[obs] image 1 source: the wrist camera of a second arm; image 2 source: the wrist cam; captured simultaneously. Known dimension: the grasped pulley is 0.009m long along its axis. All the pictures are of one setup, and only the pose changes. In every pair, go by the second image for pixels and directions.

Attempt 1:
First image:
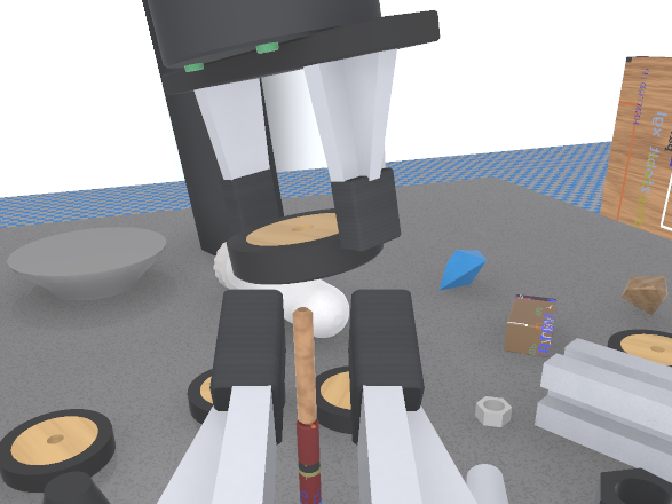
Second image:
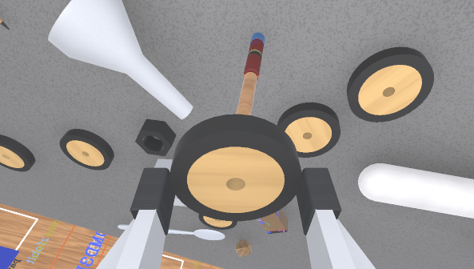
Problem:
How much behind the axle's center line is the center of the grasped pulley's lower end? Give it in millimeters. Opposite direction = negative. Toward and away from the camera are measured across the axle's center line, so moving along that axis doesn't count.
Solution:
3.1
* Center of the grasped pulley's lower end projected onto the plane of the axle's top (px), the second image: (241, 137)

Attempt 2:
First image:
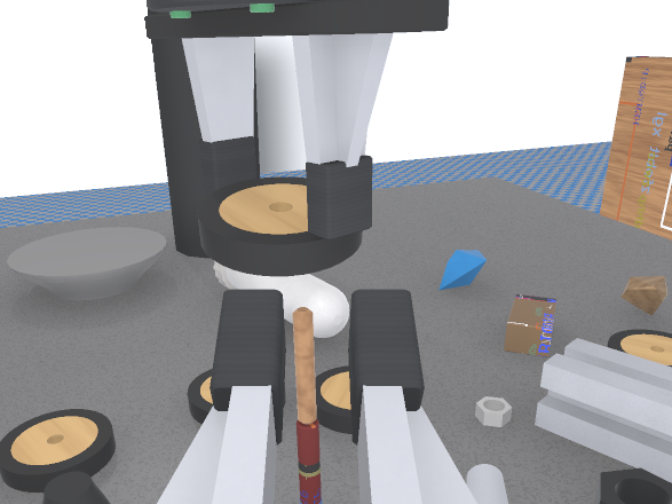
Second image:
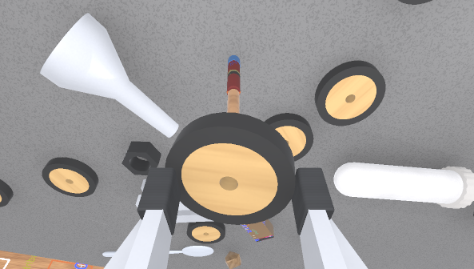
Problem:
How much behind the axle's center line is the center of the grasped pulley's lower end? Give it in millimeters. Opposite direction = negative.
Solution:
-6.0
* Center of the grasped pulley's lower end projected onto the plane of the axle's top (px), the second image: (233, 127)

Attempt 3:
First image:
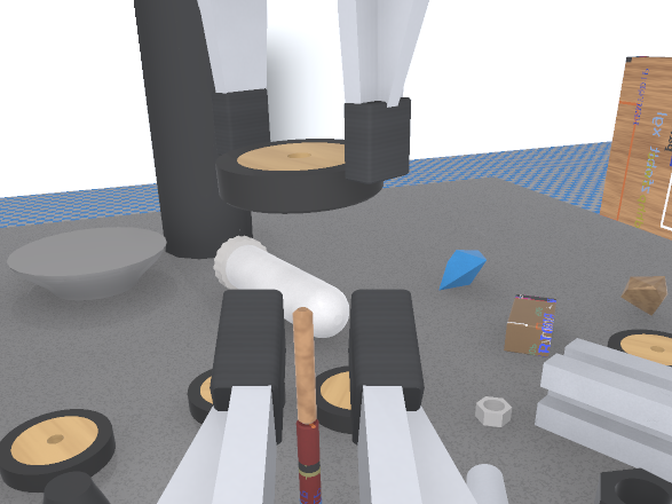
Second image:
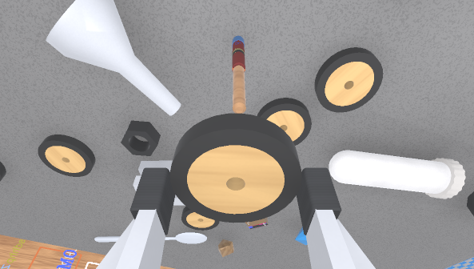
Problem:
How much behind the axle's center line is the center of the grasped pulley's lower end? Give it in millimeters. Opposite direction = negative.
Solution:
0.2
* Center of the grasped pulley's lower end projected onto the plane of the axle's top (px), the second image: (236, 110)
